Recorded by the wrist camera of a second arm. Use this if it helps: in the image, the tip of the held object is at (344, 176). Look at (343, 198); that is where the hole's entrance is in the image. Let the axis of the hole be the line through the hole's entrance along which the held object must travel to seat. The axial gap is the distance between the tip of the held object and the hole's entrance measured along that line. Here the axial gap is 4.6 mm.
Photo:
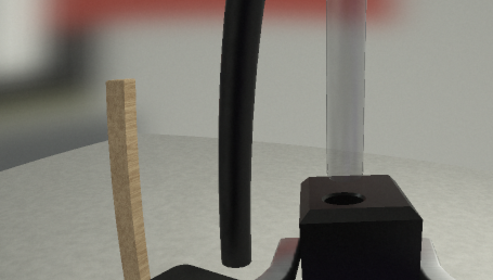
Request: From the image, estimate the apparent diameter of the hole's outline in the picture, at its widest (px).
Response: 39

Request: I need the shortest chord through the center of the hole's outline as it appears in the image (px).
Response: 11

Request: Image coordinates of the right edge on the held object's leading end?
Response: (361, 176)

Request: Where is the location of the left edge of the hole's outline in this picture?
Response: (324, 198)

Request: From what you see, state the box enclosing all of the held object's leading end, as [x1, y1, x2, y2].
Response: [328, 171, 361, 182]

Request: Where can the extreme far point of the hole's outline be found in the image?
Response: (343, 192)

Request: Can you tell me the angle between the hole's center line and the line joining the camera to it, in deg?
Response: 73

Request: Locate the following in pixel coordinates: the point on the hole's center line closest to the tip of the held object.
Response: (343, 178)

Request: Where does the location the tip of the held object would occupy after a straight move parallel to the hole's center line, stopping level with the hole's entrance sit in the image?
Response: (345, 196)

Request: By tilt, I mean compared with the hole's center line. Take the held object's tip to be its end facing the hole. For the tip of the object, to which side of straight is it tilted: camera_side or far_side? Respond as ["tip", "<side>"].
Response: ["tip", "far_side"]

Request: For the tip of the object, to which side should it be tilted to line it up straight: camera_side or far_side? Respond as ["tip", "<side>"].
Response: ["tip", "camera_side"]

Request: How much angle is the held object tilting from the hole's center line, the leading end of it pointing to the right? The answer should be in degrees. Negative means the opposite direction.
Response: -1

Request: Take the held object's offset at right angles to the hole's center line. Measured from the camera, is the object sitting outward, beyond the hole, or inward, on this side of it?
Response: Outward

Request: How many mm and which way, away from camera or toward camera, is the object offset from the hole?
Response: 2 mm away from the camera.
